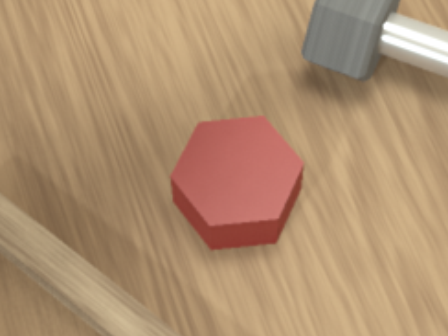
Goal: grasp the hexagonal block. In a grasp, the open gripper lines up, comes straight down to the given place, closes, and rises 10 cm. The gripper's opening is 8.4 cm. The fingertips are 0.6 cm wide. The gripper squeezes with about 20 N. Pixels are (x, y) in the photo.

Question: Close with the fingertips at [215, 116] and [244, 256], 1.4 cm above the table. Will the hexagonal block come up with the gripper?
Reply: Yes
